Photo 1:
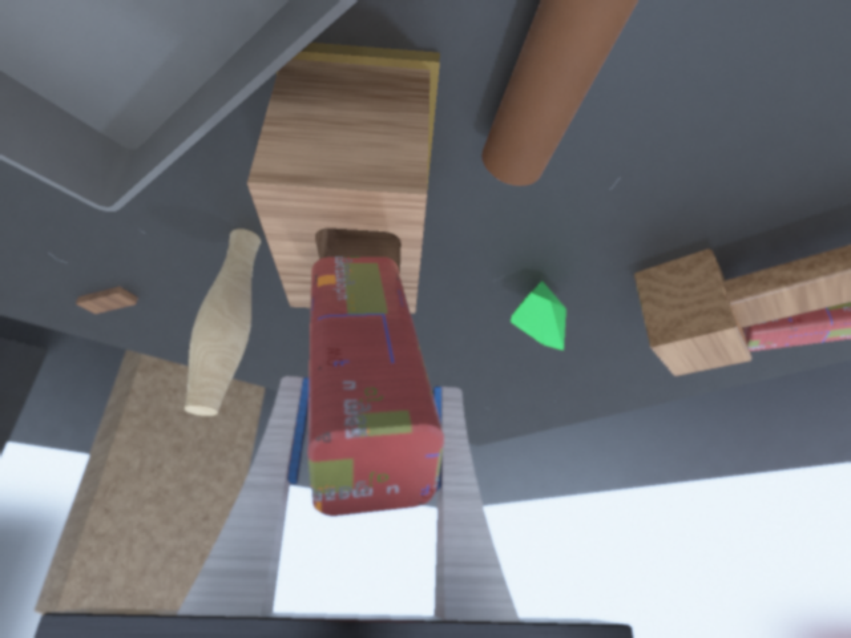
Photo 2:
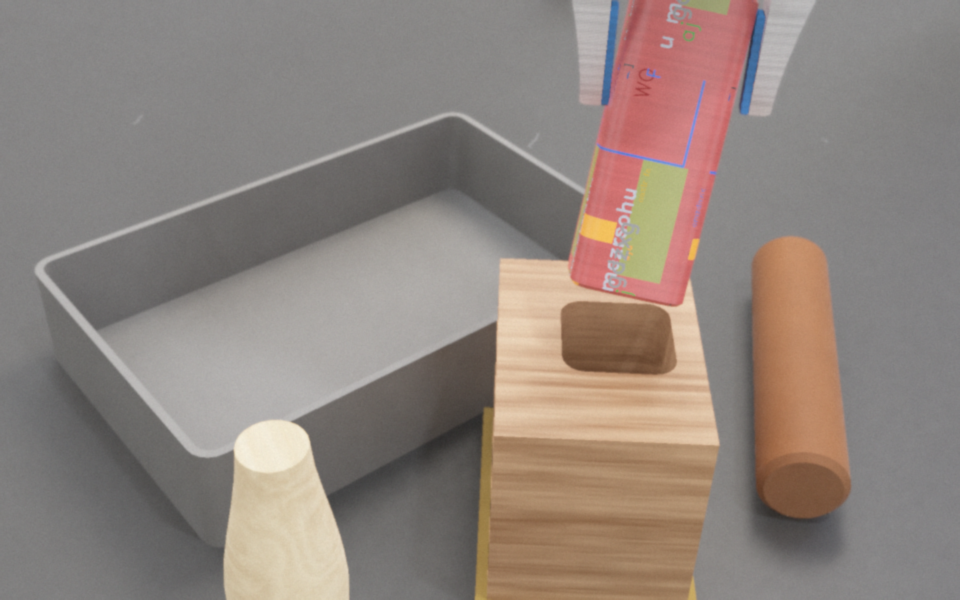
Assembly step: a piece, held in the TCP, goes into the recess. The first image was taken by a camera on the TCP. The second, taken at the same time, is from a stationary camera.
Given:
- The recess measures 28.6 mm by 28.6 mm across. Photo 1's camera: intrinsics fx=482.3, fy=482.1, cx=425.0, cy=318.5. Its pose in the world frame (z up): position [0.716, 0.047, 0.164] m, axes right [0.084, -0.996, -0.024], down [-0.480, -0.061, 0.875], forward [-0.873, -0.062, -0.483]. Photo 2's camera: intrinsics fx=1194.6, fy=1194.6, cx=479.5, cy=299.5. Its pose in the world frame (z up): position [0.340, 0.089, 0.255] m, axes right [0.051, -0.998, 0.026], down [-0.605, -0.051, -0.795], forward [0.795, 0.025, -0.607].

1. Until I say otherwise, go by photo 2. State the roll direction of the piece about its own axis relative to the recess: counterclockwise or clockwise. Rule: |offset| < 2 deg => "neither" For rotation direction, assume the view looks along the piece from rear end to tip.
Clockwise
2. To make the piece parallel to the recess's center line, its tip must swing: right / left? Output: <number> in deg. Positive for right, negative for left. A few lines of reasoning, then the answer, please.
Tip at (622, 287)
50 mm back along its center line: (671, 86)
If it were straight, that would be at (645, 106)
The difference has a component of 24.9 px right
At about 4.39 px/mm, that's 24.9 / 4.39 = 5.7 mm
Its rear end leans asin(5.7 / 50) = 7° that way, so its tip points left
Final answer: 7
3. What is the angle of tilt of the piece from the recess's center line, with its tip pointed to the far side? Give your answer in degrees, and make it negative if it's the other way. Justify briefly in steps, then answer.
If it were straight, the piece would be seen about 54° from end-on
It's seen about 81° from end-on
Its rear end leans 81 - 54 = 27° to the far side, so its tip points to the near side
Final answer: -27
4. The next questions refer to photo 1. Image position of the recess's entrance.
(359, 256)
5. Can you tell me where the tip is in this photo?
(355, 292)
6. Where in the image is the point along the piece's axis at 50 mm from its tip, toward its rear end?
(367, 399)
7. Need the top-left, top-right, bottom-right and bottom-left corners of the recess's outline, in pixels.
(312, 226), (401, 232), (399, 281), (323, 276)
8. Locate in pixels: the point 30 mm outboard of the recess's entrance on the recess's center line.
(351, 332)
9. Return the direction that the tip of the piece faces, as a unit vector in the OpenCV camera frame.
[-0.18, -0.58, 0.80]
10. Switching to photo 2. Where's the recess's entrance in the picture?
(617, 336)
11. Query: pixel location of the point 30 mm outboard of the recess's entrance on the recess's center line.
(629, 239)
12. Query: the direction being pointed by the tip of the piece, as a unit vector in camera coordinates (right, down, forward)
[-0.21, 0.96, 0.20]
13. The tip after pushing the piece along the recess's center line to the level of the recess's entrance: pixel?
(616, 335)
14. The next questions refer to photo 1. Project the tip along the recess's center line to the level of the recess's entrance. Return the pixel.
(359, 255)
